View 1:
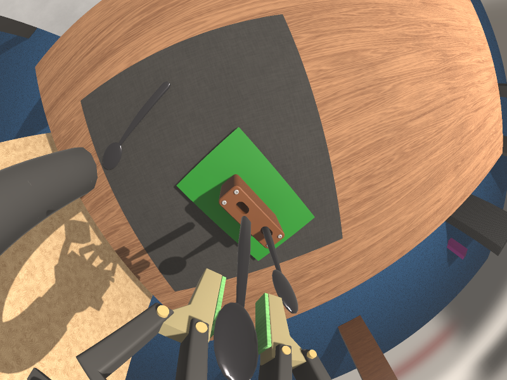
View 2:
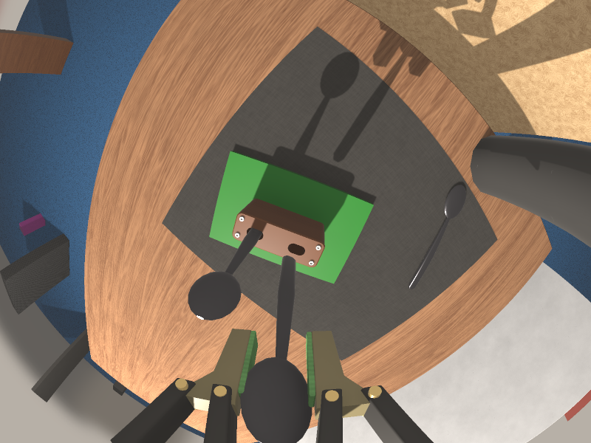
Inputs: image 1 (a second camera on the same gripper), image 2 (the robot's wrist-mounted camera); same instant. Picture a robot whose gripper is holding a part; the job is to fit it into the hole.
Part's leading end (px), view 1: (246, 218)
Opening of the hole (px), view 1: (242, 207)
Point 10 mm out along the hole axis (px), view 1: (243, 212)
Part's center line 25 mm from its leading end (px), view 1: (245, 232)
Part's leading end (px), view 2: (289, 257)
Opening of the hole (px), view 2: (296, 249)
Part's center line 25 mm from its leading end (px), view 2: (288, 273)
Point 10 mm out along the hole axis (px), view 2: (295, 255)
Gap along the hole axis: 1.82 cm
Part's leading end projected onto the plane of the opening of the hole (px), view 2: (292, 247)
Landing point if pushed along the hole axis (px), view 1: (245, 210)

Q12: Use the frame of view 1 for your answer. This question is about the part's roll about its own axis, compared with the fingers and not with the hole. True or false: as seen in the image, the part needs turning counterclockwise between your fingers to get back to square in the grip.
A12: True

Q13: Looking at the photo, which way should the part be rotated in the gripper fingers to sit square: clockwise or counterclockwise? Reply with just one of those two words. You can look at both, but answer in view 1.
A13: counterclockwise

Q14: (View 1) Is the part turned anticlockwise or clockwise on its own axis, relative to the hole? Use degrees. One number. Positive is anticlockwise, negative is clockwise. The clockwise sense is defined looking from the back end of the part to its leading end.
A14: -3

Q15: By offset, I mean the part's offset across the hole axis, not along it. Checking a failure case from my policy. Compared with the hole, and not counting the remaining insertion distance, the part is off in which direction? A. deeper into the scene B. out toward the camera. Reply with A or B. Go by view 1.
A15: A

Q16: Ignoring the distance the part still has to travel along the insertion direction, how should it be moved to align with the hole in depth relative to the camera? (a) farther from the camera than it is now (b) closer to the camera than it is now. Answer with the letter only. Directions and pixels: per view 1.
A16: b

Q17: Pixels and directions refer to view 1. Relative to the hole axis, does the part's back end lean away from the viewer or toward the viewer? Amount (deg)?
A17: Toward, 1°

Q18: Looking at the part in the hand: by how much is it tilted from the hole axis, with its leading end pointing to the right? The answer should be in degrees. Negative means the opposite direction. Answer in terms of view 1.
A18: 6

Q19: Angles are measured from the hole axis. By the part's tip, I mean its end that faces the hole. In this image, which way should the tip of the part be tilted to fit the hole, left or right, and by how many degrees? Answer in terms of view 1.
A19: Left, 6 degrees

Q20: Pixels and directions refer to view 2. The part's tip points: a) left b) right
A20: a

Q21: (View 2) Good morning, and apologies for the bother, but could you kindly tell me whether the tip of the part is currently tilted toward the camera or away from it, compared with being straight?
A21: Away
